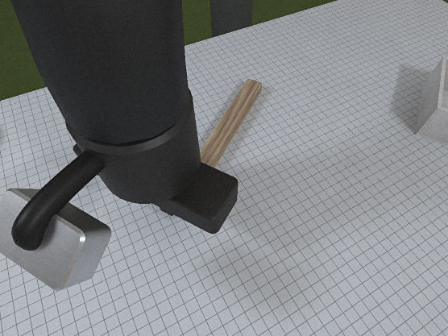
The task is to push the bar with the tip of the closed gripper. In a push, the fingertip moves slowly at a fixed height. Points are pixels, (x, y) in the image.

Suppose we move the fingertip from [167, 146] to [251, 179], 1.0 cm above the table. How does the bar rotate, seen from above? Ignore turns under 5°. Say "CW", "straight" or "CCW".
CCW
